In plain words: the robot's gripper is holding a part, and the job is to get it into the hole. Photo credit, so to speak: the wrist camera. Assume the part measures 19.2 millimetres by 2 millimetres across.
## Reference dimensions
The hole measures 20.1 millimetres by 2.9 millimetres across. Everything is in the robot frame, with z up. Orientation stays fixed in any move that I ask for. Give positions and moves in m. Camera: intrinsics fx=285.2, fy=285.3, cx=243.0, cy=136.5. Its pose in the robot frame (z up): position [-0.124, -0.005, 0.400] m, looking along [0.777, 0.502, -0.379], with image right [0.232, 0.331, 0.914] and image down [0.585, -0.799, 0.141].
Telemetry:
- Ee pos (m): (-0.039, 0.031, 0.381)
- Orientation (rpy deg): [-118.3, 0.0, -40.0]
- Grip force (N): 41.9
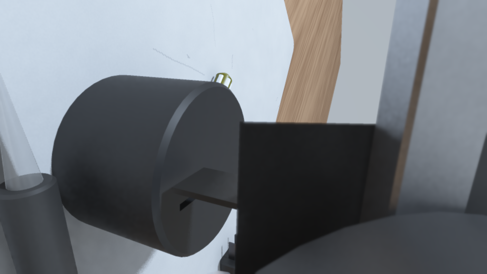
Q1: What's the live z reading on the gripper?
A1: 0.381
